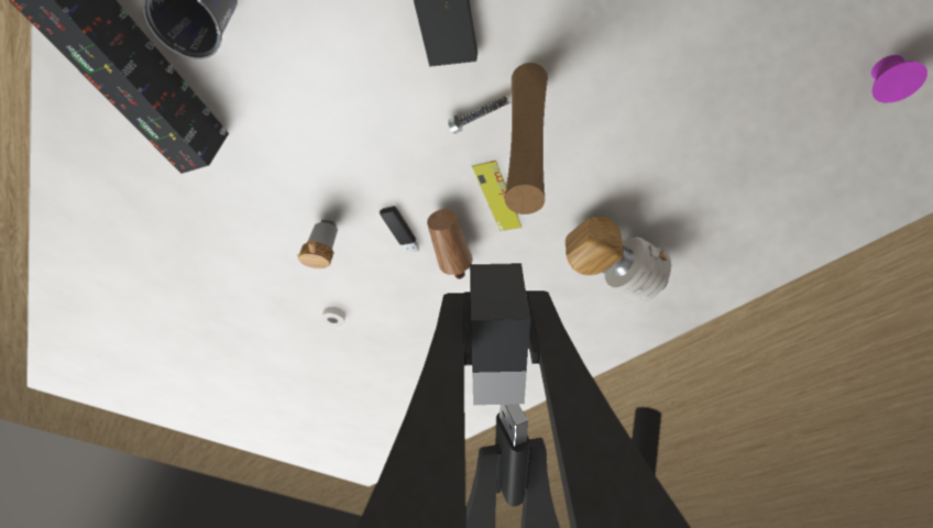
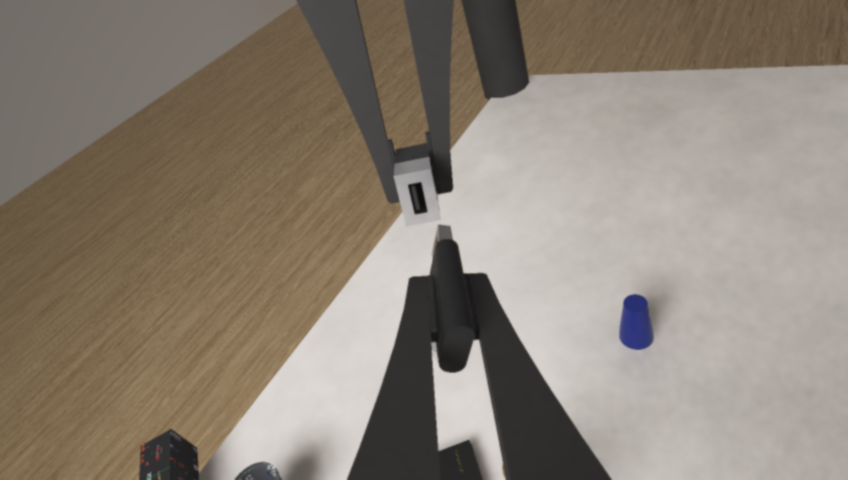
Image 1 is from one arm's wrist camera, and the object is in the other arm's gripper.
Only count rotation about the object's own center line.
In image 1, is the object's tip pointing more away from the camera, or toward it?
toward
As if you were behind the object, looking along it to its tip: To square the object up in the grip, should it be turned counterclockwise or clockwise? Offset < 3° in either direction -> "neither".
counterclockwise
